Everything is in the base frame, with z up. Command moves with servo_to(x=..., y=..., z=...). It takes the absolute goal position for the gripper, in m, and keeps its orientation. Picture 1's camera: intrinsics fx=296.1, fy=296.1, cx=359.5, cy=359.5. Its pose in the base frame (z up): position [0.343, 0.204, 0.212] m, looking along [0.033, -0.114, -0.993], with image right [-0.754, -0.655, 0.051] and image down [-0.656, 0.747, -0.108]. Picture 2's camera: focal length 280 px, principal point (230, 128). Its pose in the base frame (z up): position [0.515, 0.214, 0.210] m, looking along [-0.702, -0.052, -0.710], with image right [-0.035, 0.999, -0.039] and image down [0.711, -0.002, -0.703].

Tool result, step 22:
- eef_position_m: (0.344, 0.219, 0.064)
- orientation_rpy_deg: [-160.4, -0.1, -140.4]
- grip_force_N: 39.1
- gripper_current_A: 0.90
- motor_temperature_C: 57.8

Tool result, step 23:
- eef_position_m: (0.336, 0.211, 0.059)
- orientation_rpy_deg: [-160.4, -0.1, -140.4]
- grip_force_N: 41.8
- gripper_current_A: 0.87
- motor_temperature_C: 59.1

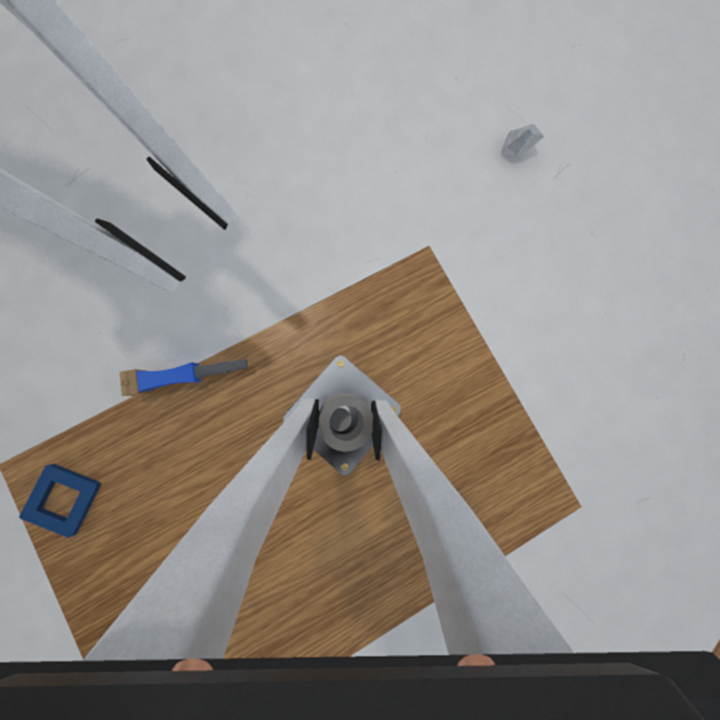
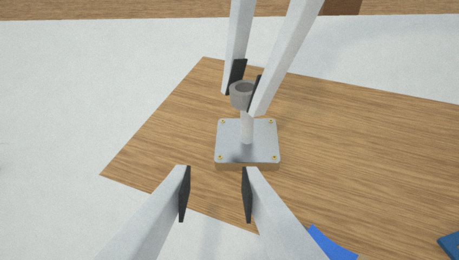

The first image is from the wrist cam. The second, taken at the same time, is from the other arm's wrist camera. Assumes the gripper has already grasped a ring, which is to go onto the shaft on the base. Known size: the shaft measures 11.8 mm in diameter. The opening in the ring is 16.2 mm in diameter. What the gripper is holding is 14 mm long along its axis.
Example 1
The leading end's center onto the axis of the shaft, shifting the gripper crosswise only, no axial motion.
servo_to(x=0.337, y=0.212, z=0.059)

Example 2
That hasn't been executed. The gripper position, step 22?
(0.344, 0.219, 0.064)
